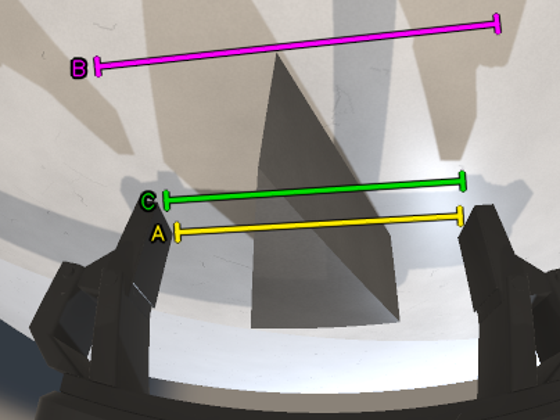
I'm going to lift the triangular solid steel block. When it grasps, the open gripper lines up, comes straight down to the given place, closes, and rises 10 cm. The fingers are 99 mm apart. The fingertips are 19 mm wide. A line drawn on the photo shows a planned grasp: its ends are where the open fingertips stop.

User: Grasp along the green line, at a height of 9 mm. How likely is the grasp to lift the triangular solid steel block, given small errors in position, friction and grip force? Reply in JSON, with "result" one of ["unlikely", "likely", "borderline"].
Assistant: {"result": "likely"}
